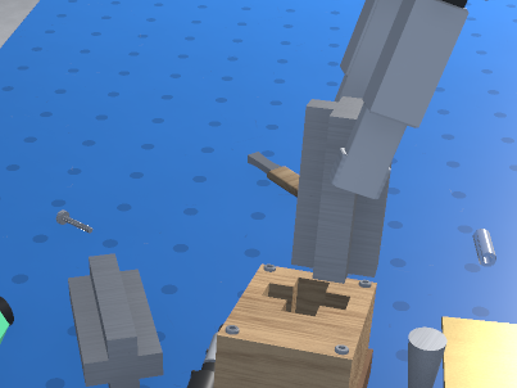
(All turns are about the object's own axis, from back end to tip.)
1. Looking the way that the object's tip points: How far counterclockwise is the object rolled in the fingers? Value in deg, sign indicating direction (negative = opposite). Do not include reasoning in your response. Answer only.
-17
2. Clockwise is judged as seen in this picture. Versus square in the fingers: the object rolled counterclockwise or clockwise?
clockwise
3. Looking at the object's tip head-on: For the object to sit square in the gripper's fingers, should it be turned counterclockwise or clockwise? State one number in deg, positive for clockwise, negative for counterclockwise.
+17
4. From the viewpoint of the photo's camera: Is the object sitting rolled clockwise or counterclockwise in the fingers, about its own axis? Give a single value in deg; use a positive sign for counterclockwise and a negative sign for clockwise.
-17
